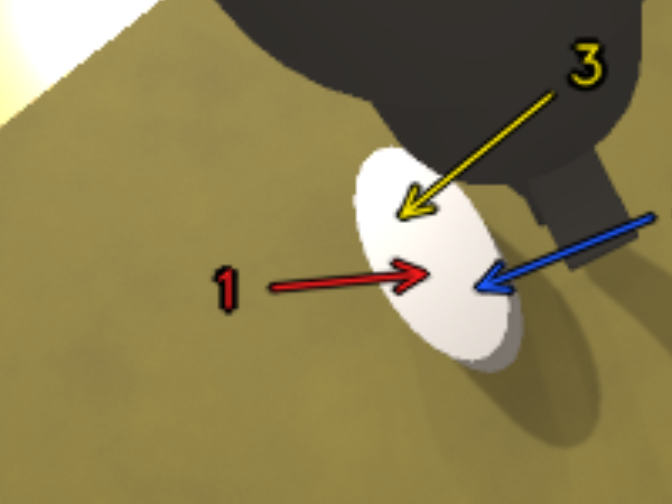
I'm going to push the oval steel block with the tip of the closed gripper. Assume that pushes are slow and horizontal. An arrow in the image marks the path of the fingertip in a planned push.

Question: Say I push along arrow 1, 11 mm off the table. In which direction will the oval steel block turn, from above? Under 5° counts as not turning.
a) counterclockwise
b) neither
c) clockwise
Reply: b
